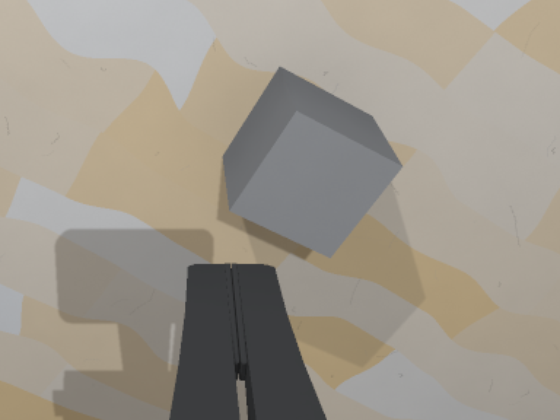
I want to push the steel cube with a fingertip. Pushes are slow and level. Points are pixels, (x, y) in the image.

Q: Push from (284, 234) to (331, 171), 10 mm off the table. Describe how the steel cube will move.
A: It slides, and turns counterclockwise by about 30° (seen from above).
